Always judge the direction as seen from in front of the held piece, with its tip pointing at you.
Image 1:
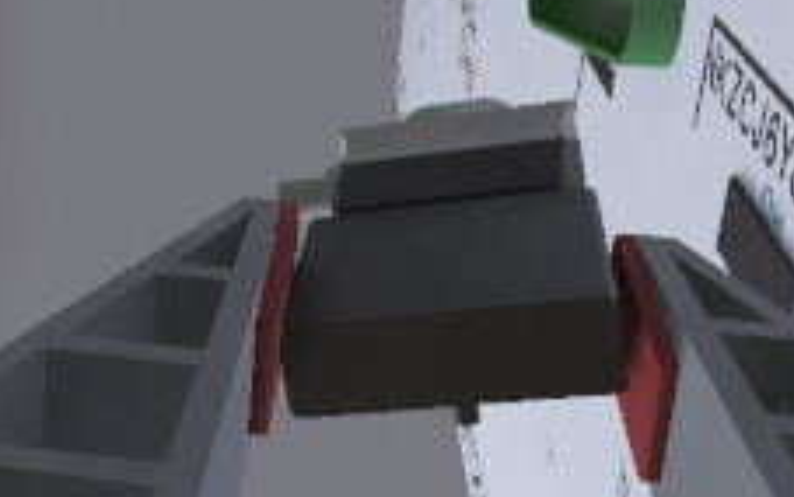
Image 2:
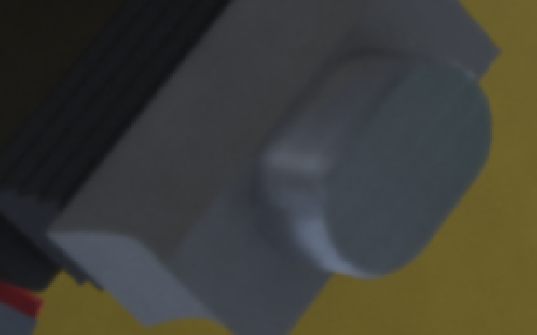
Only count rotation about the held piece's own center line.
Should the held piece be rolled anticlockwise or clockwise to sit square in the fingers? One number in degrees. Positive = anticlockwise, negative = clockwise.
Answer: 14
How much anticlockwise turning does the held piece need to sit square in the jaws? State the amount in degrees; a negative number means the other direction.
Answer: 14
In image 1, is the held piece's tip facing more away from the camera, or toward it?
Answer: away
